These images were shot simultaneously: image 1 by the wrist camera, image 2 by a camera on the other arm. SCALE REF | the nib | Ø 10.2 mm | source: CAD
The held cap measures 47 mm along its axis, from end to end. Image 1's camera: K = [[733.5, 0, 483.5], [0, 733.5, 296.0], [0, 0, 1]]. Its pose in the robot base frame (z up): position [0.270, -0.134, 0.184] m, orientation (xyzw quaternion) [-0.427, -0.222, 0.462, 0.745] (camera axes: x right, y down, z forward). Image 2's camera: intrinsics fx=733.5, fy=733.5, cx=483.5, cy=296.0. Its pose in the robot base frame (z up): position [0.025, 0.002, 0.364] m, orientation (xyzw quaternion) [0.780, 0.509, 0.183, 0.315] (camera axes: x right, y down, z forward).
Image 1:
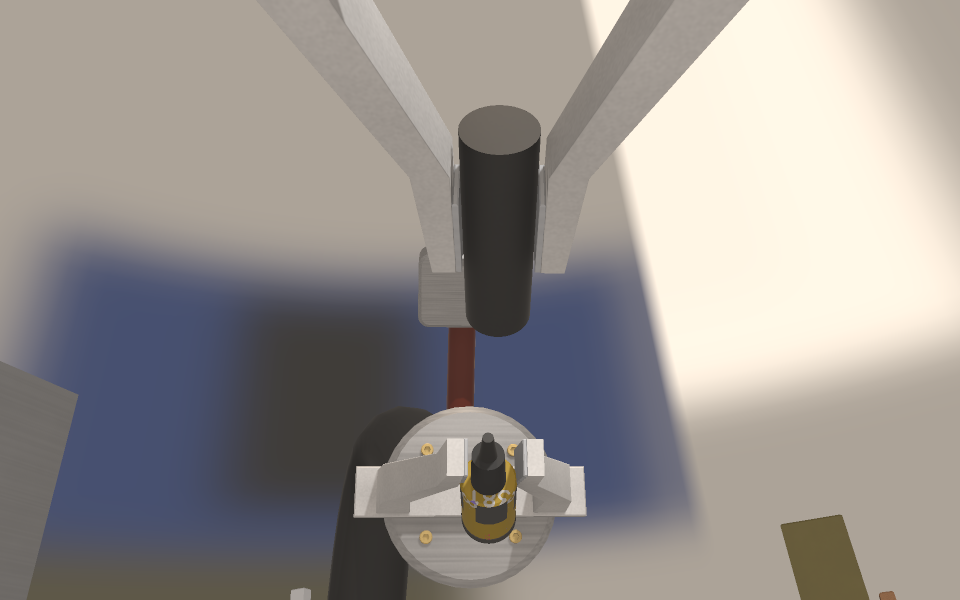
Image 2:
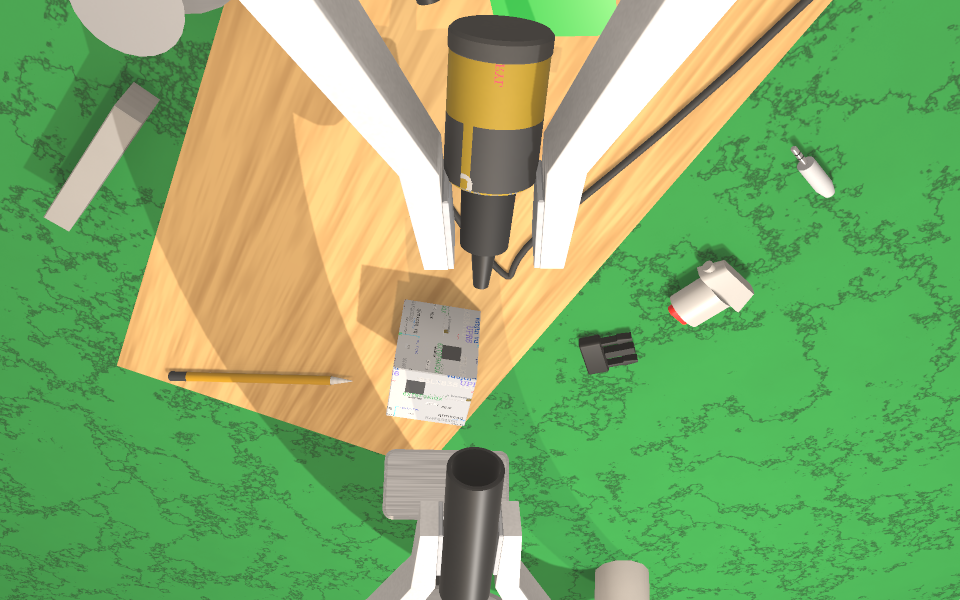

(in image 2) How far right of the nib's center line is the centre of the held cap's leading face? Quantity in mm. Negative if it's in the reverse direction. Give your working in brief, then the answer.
Leading end at (475, 467), nib at (480, 285)
Gap along the axis ≈ 50.4 mm
Pushed straight on, it lands at (492, 287)
Its miss has a component of 12.1 px right
Scale that way ≈ 5.1 px/mm
Offset = 12.1 / 5.1 = 2.4 mm
Answer: 2.4
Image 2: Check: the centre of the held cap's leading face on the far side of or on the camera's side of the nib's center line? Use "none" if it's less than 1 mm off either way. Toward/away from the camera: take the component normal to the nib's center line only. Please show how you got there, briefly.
Image 2: leading end at (475, 467), nib at (480, 285)
Image 1: leading end at (497, 312), nib at (488, 437)
Let g be the gap along the axis, d the offset away from image 2's camera, and s the offset to the right in image 2
s ≈ 2.4 mm
In image 2 it looks 42.6 mm out along the axis: 0.84 g - 0.54 d + 0.01 s = 42.6
In image 1 it looks 26.2 mm out along the axis: 0.51 g - 0.86 d + 0.07 s = 26.2
Solving: g = 50.5 mm, d = -0.3 mm
Answer: none
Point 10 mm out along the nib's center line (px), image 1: (487, 417)
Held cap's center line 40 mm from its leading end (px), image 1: (499, 163)
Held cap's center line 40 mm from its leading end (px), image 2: (466, 572)
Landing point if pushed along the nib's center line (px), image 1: (496, 434)
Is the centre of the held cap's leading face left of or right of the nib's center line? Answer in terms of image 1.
Right
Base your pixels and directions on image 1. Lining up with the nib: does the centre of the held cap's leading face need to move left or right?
Left
